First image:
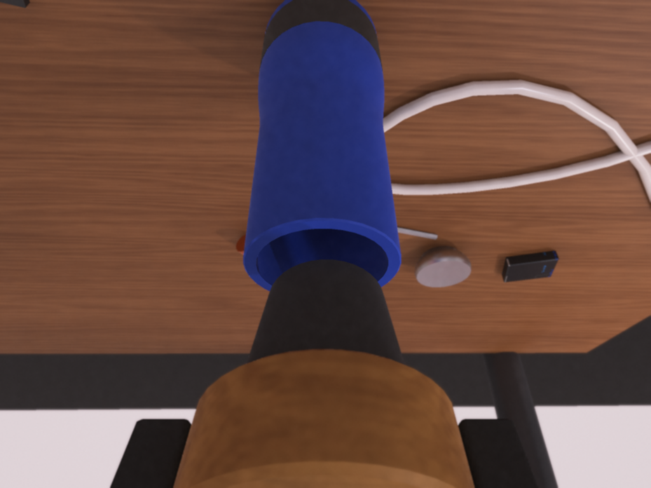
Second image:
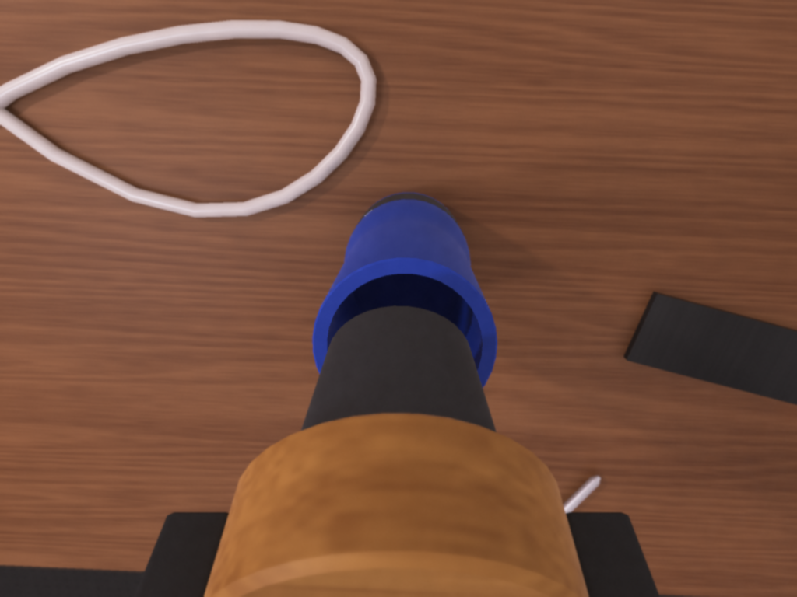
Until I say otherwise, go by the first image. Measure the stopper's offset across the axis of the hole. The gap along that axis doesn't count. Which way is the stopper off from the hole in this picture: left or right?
right

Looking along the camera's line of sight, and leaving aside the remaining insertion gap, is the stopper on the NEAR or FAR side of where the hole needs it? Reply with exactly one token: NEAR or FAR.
FAR

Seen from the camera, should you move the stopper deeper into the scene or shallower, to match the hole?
Shallower

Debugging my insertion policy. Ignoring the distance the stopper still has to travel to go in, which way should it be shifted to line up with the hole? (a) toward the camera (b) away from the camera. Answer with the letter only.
a

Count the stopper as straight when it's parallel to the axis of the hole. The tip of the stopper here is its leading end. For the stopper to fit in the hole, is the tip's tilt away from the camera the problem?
Yes

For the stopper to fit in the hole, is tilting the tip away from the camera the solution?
No
